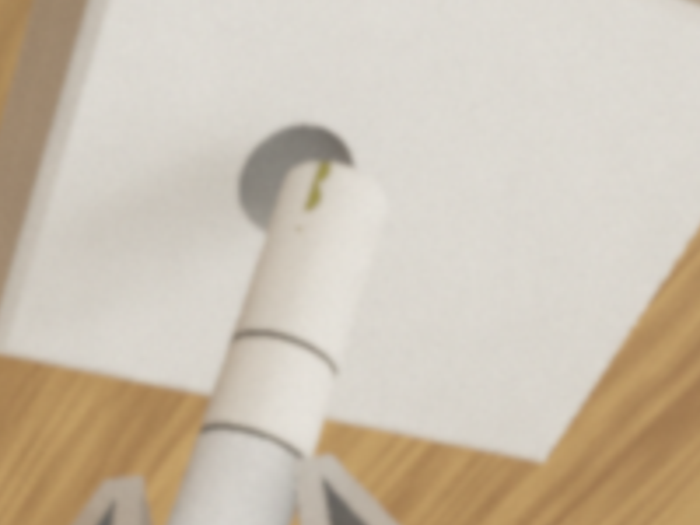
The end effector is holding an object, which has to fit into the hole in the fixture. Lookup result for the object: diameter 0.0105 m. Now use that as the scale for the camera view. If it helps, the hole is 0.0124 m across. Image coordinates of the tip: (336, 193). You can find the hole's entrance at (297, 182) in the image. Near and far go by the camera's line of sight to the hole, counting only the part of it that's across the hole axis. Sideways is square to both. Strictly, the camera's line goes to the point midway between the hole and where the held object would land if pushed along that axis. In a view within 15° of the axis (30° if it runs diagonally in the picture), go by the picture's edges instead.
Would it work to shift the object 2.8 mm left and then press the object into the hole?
No. Tilt the object's back end 40° right and 13° to the near side, pivoting on its tip. Then make that move, and push it straight in.
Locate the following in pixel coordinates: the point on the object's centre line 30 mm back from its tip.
(247, 468)
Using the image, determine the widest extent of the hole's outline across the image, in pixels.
125 px
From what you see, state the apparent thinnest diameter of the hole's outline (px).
107 px
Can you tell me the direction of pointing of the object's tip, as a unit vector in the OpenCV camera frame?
[0.30, -0.91, 0.28]
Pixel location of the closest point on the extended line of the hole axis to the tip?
(311, 208)
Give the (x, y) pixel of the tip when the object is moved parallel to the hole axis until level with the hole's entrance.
(321, 168)
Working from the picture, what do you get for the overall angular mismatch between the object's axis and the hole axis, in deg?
42°
